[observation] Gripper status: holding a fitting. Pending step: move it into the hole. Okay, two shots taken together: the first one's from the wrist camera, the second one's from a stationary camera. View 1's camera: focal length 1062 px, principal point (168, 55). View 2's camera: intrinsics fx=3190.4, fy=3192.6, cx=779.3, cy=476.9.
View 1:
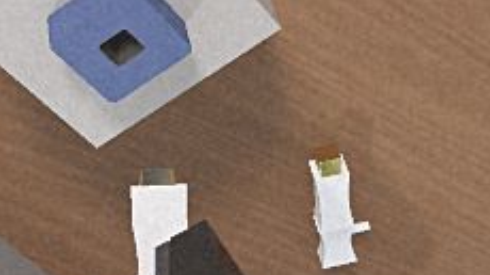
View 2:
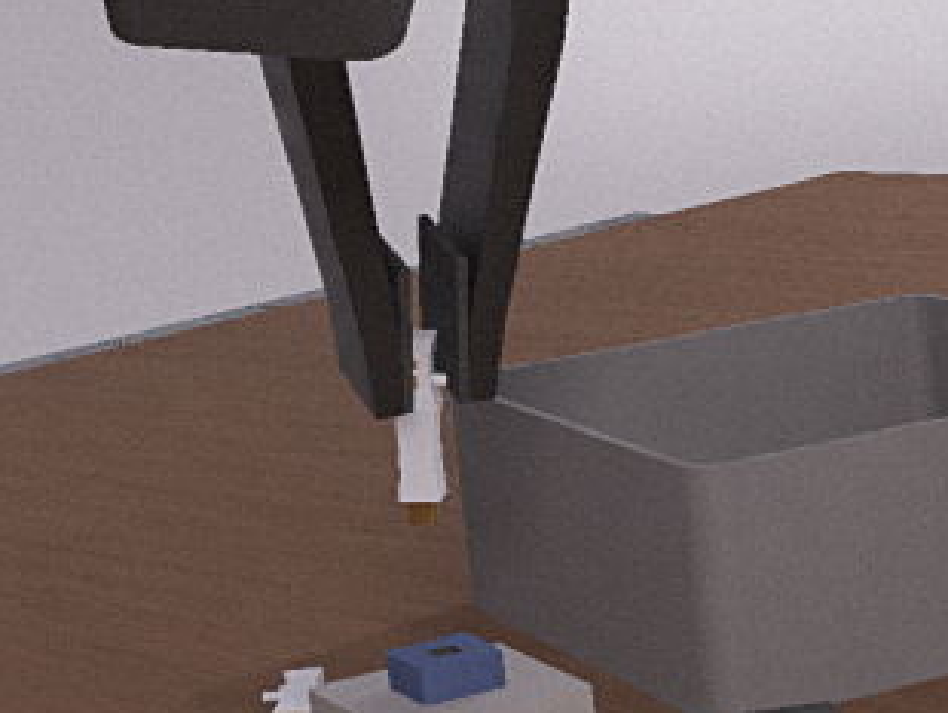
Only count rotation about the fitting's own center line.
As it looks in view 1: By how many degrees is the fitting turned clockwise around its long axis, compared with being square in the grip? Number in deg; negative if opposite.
+31

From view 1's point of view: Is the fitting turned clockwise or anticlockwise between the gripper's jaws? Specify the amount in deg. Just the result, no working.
Clockwise, 31 degrees

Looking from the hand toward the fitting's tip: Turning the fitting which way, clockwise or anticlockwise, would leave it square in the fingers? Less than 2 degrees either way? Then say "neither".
Anticlockwise
